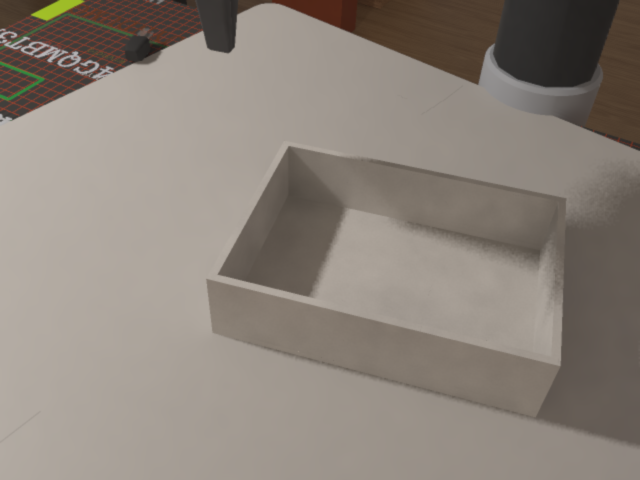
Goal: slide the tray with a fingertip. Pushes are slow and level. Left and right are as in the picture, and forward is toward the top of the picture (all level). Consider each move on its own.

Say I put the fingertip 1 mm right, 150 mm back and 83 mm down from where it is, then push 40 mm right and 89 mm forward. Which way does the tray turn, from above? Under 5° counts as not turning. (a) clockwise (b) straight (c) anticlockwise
a

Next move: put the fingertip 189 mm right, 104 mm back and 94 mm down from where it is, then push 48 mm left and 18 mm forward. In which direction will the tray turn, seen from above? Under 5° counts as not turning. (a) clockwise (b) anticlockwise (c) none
c

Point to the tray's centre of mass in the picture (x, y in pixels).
[394, 272]
